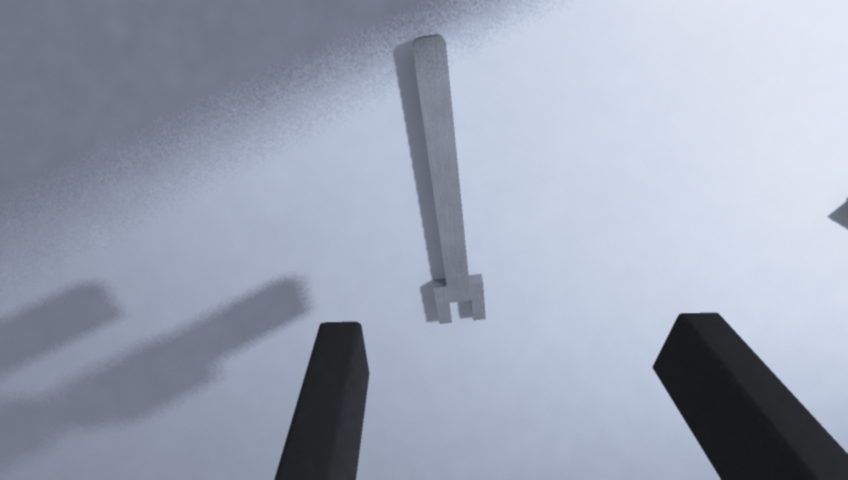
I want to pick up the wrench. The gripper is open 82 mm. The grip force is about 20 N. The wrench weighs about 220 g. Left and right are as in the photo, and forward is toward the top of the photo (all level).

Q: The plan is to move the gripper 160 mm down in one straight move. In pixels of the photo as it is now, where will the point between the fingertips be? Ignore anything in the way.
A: (460, 143)

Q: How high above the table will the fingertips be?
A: -33 mm

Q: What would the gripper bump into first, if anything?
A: The table

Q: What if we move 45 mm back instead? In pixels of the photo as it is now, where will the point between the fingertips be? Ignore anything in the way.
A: (496, 431)

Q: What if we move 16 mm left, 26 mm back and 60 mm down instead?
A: (441, 277)
